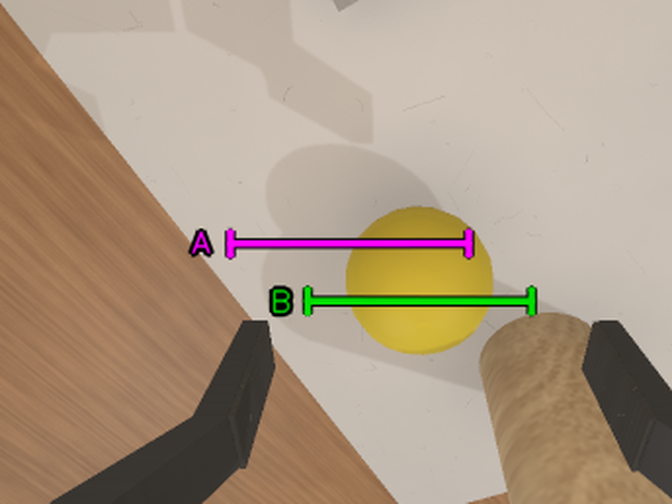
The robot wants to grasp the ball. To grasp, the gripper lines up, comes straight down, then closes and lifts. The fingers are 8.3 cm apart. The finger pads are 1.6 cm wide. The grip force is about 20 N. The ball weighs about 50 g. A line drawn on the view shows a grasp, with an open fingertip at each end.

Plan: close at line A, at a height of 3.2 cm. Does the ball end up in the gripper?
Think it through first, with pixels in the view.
Open fingertips: (230, 243) and (468, 243)
Way in: a finger hits the ball at (474, 284).
Answer: No
